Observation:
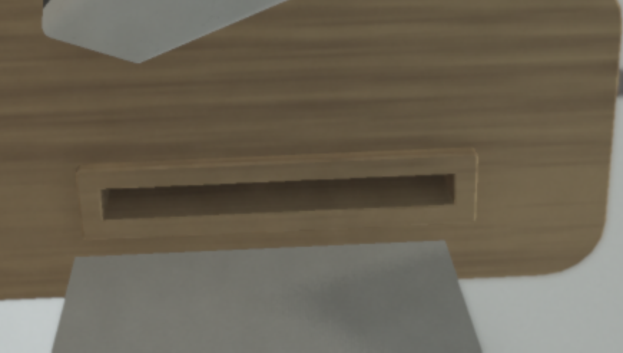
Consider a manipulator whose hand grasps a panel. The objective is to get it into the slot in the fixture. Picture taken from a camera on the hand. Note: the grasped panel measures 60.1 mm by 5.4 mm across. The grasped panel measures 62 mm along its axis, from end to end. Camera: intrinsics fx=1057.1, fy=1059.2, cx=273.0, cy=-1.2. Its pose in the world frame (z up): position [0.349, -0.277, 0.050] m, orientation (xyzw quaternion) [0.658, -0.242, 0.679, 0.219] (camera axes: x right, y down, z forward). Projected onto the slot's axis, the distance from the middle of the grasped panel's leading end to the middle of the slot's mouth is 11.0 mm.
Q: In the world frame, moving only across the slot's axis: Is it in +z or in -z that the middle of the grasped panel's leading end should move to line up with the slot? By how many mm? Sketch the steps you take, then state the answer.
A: Move right ≈ 3.5 mm, along [0.00, 0.01, 1.00]
Move away from the camera ≈ -5.4 mm, along [-0.32, -0.95, 0.01]
z: 3.5 × 1.0 + -5.4 × 0.01 = 3.4 mm
So: +z, 3.4 mm
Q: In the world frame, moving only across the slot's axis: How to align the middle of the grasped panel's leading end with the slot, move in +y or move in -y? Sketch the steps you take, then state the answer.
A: Move right ≈ 3.5 mm, along [0.00, 0.01, 1.00]
Move away from the camera ≈ -5.4 mm, along [-0.32, -0.95, 0.01]
y: 3.5 × 0.01 + -5.4 × -0.95 = 5.2 mm
So: +y
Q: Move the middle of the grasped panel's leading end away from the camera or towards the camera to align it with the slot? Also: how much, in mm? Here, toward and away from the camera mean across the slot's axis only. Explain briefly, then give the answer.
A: Leading end at (261, 262), slot at (278, 197)
Gap along the axis ≈ 11.0 mm
Pushed straight in, it lands at (260, 226)
Its miss has a component of 27.2 px away from the camera
Scale that way ≈ 5.08 px/mm
Offset = 27.2 / 5.08 = 5.4 mm
So: towards, 5.4 mm
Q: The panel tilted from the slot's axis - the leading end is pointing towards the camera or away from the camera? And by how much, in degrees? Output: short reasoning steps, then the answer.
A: If it were straight, the panel would be seen about 34° from end-on
It's seen about 33° from end-on
Its back end leans 34 - 33 = 1° towards the camera, so its leading end points away from the camera
So: away, 1°
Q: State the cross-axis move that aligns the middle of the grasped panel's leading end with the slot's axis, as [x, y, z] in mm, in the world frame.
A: [1.7, 5.1, 3.4]
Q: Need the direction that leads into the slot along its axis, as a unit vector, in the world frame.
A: [0.95, -0.32, 0.00]
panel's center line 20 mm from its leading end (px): (264, 339)
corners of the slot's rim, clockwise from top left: (99, 190), (455, 174), (454, 205), (102, 221)
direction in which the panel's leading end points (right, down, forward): [-0.03, -0.33, 0.94]
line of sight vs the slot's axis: 30°
